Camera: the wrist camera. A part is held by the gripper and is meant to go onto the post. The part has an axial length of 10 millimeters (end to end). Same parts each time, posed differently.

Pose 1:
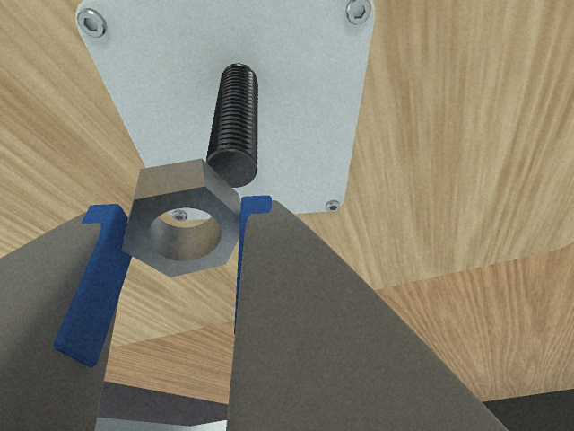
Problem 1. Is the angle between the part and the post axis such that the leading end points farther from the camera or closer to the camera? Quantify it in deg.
Farther, 13°

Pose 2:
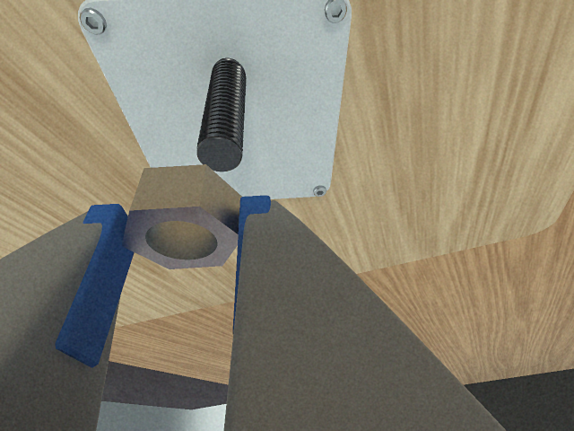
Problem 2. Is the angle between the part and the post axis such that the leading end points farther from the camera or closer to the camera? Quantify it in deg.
0°
